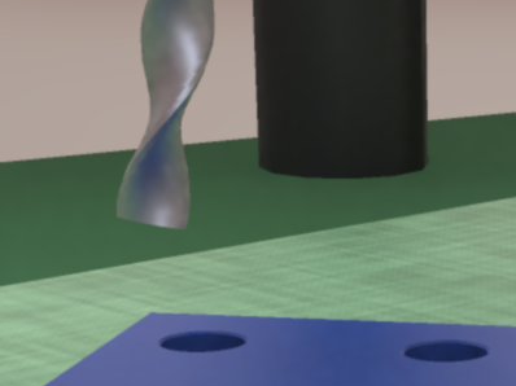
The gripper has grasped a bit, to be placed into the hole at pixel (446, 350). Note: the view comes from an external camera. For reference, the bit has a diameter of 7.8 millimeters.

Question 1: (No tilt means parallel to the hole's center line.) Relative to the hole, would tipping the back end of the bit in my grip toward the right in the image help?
No

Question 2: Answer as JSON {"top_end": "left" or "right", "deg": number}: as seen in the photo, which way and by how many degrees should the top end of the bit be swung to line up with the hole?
{"top_end": "left", "deg": 10}

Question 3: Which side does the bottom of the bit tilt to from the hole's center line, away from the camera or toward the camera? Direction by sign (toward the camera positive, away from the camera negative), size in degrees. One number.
4

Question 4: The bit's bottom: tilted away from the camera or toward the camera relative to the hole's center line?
toward
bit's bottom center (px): [151, 222]
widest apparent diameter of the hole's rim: 84 px
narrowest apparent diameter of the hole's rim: 21 px
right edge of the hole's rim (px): [487, 349]
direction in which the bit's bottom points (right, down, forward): [-0.18, 0.97, 0.18]
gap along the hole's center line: 15.1 mm
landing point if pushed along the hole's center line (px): [158, 354]
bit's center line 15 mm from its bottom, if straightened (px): [143, 86]
